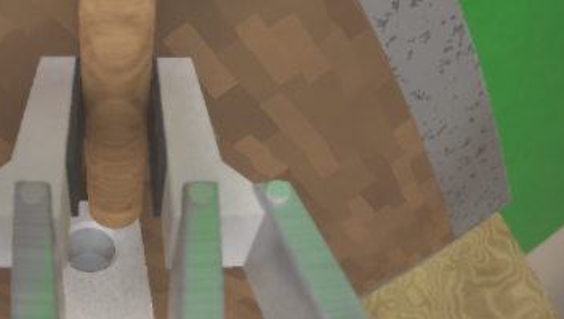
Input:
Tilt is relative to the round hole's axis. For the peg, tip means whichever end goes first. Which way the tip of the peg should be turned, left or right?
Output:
It should be turned to the left.
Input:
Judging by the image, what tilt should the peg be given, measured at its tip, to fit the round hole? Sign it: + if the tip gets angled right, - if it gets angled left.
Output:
-3°
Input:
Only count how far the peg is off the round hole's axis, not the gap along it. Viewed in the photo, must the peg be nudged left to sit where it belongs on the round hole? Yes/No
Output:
Yes
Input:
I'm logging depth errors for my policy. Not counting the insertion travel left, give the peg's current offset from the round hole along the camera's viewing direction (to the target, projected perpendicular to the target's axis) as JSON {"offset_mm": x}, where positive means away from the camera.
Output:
{"offset_mm": 4}
